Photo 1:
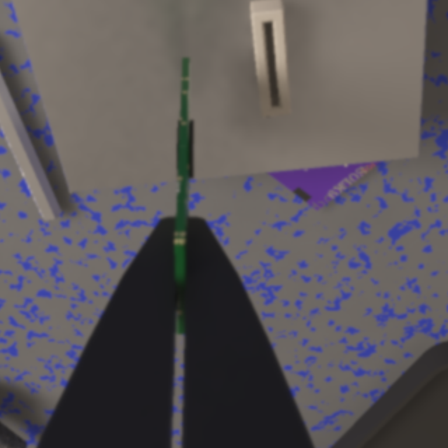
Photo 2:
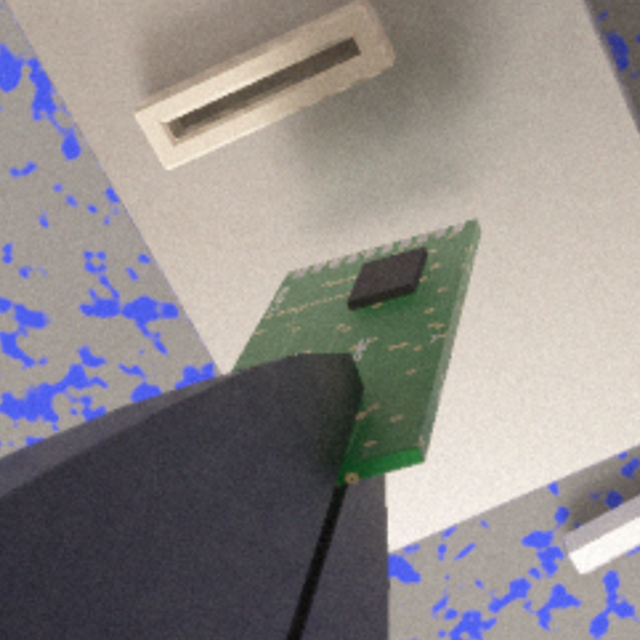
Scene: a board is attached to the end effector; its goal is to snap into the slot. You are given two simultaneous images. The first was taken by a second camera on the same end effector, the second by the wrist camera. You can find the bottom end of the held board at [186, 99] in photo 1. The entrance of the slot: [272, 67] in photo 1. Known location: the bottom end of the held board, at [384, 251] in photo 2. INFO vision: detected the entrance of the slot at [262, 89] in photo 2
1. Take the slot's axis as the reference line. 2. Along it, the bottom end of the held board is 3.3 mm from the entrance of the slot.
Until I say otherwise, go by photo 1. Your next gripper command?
Swing the board's rear end 3 degrees away from the viewer, pivoting on its tip. Twist it 8 degrees anticlockwise, as seen from its rear end. Shift the board 20 mm to the right and 6 mm toward the viewer. Then guide it straight in.
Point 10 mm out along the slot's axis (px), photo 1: [274, 90]
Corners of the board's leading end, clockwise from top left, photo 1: [182, 56], [189, 56], [190, 139], [183, 139]
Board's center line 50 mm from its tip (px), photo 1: [182, 232]
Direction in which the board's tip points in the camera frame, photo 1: [0.00, -0.62, 0.78]
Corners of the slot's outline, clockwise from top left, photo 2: [165, 123], [352, 37], [361, 55], [174, 140]
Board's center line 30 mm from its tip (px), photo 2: [347, 339]
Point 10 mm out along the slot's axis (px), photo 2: [250, 107]
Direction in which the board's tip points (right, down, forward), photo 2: [-0.04, -0.42, 0.91]
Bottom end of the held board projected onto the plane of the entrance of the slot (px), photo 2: [386, 243]
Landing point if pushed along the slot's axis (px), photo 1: [186, 92]
